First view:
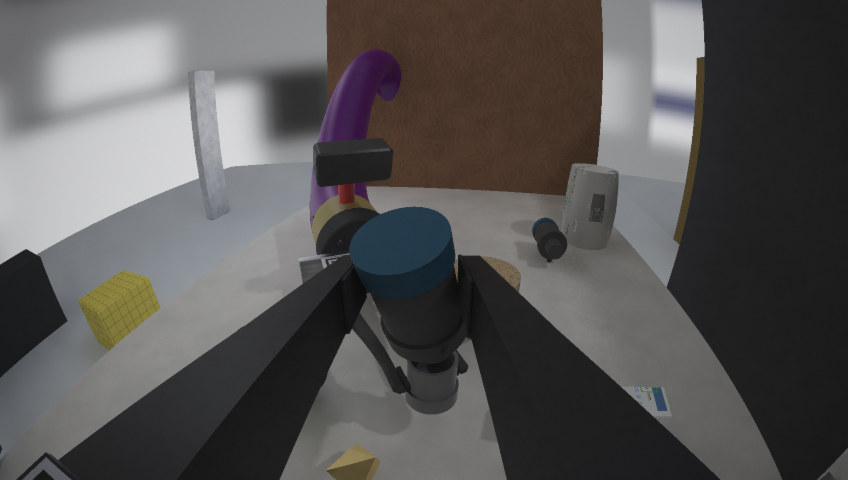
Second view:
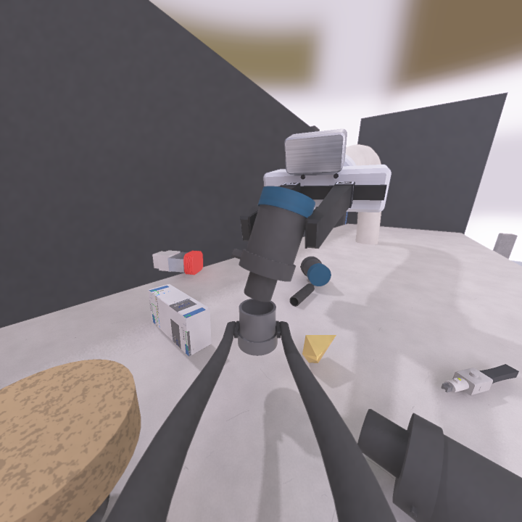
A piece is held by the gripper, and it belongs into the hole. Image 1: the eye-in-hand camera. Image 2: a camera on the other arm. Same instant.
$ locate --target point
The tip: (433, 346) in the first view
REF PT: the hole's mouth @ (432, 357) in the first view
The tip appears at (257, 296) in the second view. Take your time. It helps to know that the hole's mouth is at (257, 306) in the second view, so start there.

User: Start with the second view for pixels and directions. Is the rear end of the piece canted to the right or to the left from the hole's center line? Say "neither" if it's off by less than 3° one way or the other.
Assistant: right
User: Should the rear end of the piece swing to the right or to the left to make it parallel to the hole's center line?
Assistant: left
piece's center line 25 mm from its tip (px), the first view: (423, 313)
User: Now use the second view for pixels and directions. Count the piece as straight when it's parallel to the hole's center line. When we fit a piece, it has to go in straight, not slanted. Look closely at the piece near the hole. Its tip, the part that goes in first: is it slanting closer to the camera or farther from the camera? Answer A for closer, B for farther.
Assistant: A
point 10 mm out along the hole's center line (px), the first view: (433, 341)
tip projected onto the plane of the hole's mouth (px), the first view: (433, 357)
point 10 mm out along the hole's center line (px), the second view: (257, 292)
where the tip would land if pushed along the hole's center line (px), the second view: (257, 306)
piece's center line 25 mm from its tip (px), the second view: (269, 258)
